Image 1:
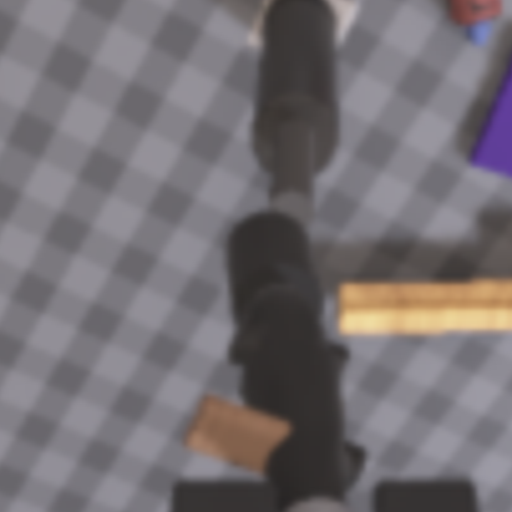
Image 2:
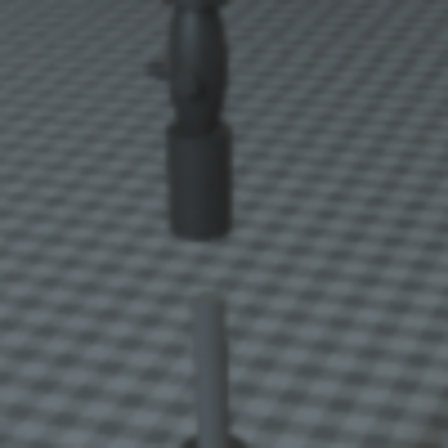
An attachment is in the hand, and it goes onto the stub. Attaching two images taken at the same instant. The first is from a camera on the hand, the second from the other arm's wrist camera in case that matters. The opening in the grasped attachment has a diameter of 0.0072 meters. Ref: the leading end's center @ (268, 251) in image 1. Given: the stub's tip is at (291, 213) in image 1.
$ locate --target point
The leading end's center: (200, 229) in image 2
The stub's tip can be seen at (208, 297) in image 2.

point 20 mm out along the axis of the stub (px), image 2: (204, 190)
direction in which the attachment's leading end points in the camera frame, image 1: [-0.10, -0.54, 0.83]
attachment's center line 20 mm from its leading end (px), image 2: (198, 119)
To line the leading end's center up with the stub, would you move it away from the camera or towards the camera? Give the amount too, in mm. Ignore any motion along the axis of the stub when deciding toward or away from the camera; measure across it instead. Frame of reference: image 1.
0.8 mm towards
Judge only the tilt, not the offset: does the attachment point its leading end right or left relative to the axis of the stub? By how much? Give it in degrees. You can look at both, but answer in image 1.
6 degrees left
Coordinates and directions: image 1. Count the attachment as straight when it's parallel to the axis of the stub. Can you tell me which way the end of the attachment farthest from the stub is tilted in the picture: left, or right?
Right
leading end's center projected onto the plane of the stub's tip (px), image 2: (203, 292)
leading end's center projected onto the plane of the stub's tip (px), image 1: (270, 217)
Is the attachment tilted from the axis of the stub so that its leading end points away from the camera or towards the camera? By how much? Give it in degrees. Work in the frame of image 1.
1 degree away
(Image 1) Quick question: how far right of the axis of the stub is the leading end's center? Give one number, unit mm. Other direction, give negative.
-2.9
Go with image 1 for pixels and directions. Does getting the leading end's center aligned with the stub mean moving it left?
no
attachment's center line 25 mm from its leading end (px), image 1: (281, 330)
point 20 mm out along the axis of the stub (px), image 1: (288, 270)
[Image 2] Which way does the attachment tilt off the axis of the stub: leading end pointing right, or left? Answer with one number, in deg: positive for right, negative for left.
-1
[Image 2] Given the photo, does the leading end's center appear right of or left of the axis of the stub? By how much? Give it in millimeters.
1.0 mm left
